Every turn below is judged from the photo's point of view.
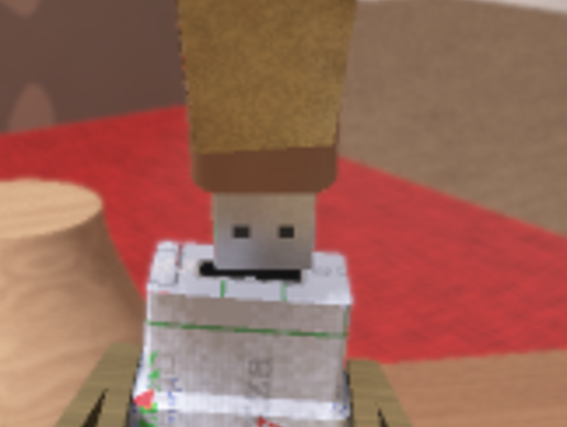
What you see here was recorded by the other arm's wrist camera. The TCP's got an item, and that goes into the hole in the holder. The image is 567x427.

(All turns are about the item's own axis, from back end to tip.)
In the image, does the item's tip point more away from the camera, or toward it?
away
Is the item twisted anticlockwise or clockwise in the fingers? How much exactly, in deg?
7 degrees clockwise
